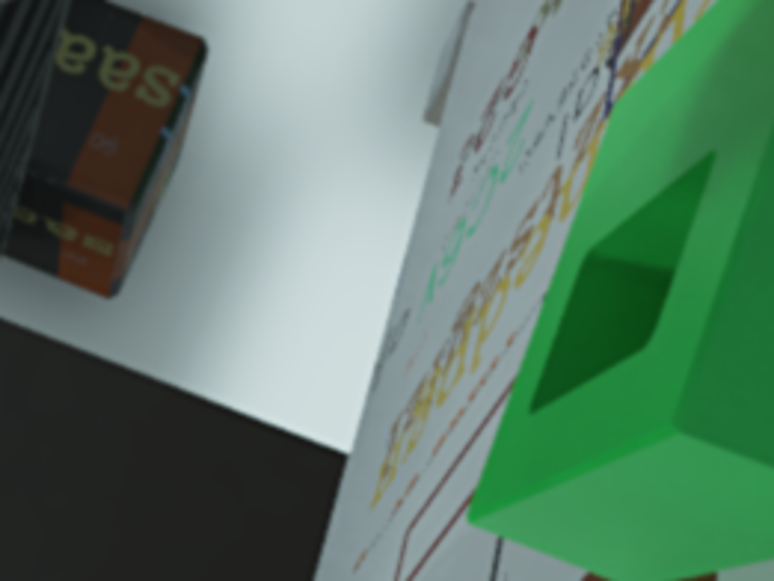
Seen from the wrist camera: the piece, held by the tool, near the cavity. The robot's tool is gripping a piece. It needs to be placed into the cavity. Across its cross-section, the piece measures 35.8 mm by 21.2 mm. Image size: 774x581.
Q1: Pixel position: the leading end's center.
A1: [160, 182]
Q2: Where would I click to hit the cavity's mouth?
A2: [613, 293]
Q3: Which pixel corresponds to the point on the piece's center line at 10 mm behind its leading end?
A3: [79, 150]
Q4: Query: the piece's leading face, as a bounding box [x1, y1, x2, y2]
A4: [117, 46, 210, 297]
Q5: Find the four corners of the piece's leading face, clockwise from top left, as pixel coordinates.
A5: [210, 46], [178, 161], [117, 297], [137, 207]
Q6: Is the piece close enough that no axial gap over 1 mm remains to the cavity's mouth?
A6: No
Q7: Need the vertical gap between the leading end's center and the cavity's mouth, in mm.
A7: 49.5 mm
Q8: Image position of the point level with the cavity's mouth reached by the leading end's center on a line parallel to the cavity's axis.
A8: [586, 340]
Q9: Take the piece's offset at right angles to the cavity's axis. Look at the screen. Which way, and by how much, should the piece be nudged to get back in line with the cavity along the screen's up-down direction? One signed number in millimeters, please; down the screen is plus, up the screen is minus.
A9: -5.7 mm
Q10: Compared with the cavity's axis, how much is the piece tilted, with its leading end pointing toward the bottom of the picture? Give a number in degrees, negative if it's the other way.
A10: 1.5
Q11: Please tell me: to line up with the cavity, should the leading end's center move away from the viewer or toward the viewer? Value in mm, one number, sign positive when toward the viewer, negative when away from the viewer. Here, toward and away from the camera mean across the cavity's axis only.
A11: 2.2
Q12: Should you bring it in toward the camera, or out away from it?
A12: In toward the camera
